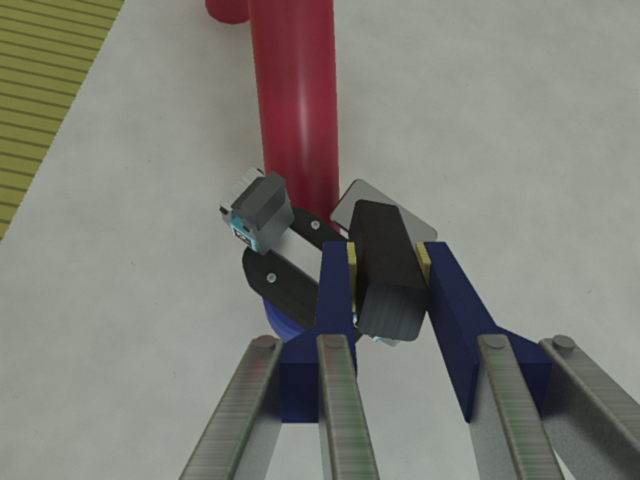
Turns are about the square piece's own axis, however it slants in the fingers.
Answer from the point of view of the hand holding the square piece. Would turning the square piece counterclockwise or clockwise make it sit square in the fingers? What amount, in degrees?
11° counterclockwise

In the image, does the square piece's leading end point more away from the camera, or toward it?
Away

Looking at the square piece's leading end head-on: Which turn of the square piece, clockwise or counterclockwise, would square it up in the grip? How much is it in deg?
11° clockwise

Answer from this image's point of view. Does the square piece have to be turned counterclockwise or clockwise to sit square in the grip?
Counterclockwise

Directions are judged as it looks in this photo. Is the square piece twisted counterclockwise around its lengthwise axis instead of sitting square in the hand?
No
